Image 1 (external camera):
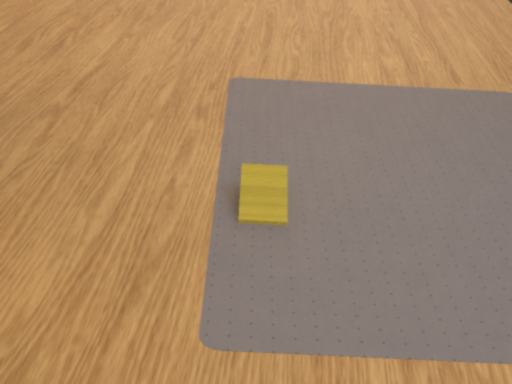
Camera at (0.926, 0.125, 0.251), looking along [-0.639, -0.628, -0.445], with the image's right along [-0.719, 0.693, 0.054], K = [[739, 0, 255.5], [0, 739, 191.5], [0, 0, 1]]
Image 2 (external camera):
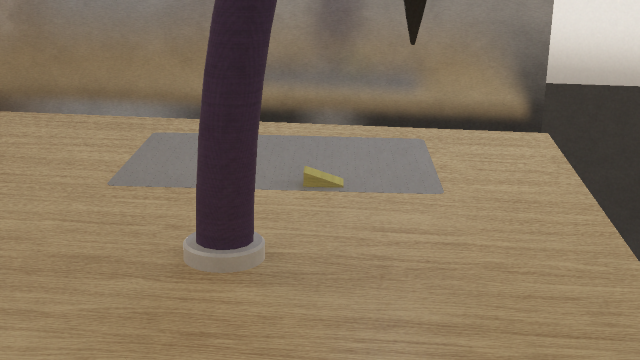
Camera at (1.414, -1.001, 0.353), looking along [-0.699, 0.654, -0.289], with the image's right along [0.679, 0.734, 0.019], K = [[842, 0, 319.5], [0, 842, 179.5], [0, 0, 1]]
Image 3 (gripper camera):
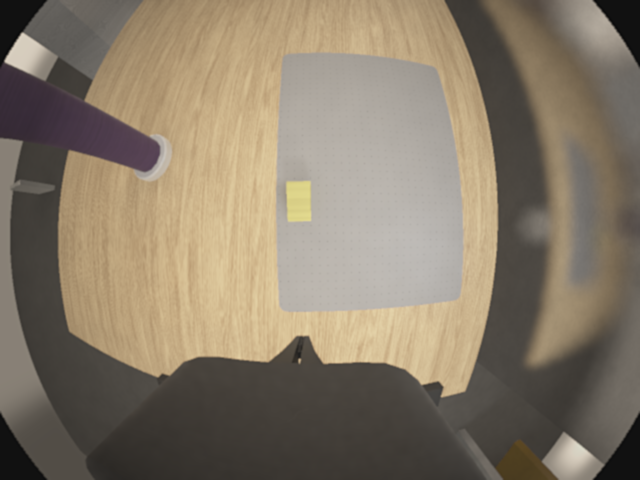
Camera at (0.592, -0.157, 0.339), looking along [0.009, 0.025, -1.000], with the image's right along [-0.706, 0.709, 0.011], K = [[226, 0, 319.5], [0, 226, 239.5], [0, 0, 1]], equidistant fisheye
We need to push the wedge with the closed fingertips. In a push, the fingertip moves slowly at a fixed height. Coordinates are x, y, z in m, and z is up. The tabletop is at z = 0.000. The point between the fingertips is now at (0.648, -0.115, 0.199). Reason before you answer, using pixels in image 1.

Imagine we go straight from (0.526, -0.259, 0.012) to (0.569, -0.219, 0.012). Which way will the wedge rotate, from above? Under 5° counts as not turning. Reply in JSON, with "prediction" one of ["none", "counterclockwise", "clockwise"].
Center of mass: (263, 192)
Path: (266, 152) to (264, 183)
The line of the push goes through the center of mass.
That leaves almost no lever to turn it.
Answer: {"prediction": "none"}
